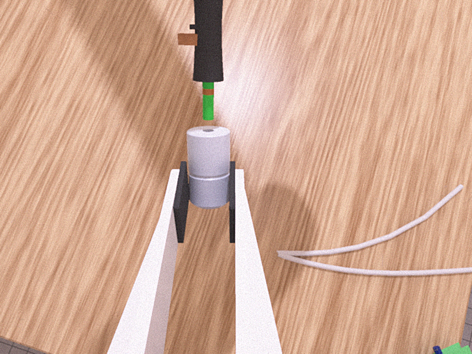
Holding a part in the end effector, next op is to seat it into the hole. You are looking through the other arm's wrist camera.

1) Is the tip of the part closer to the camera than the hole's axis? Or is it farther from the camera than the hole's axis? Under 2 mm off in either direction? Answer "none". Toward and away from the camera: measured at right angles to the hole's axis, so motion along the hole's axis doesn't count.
none
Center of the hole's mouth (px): (208, 130)
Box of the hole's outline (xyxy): [202, 129, 214, 132]
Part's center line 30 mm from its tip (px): (208, 33)
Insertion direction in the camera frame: [0.00, 0.93, 0.36]
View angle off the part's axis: 77°
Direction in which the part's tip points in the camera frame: [-0.03, 0.93, 0.37]
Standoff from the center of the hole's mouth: 4 mm
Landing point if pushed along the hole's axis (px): (208, 130)
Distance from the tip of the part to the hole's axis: 0 mm
